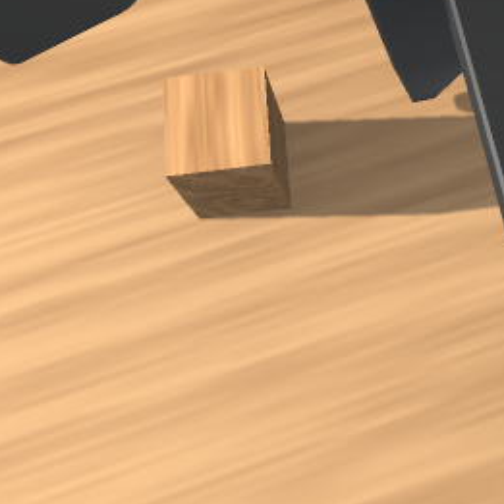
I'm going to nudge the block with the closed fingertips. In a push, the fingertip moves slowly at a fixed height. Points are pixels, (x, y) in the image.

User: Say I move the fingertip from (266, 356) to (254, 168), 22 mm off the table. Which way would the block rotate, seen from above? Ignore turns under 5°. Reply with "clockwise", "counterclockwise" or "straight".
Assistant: counterclockwise
